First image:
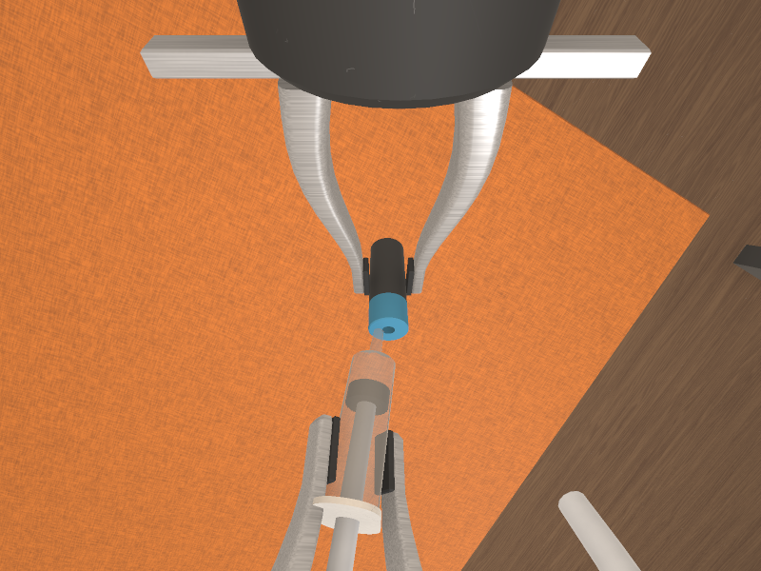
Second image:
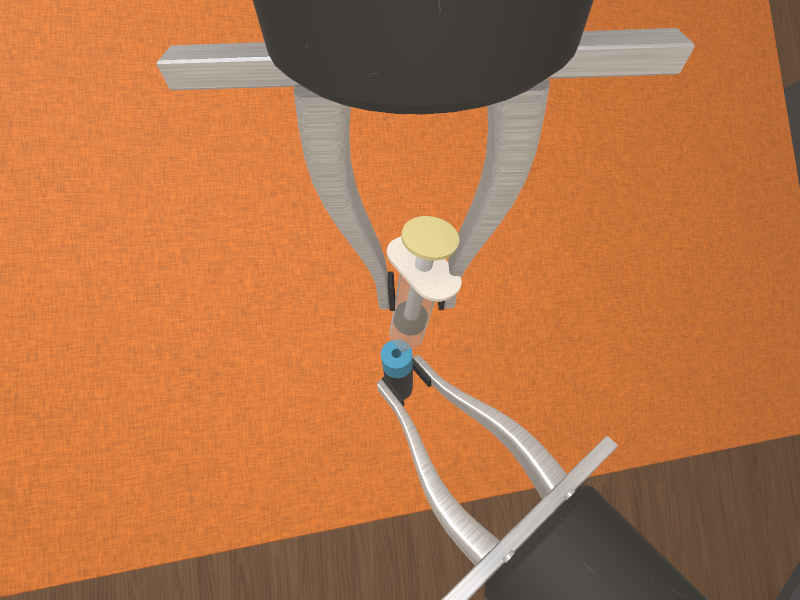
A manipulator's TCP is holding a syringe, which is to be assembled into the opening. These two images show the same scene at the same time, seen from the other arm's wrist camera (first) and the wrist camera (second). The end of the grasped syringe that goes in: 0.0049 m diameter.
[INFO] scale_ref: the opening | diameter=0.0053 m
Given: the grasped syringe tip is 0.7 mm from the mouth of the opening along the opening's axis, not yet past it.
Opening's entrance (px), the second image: x=396, y=353
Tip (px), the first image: x=378, y=331
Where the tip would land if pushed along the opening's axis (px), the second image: x=402, y=349
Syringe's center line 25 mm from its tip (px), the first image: x=369, y=387
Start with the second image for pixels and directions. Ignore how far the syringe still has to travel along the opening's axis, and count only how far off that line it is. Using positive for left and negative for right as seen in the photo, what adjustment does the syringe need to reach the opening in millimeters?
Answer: +3.4 mm
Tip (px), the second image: x=402, y=348
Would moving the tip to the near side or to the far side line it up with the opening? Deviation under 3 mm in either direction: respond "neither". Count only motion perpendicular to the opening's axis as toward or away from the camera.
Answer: neither
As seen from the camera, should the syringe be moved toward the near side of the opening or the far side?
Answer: near
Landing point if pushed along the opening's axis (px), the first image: x=378, y=329
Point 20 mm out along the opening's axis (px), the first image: x=389, y=375
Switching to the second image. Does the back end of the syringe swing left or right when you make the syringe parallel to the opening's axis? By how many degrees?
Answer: 8 degrees left
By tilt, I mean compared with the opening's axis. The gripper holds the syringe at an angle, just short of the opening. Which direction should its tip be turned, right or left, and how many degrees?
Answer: Right, 8 degrees
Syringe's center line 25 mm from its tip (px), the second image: x=409, y=322
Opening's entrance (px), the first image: x=388, y=330
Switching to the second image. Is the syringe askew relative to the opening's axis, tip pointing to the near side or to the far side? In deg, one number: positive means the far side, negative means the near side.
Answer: -1
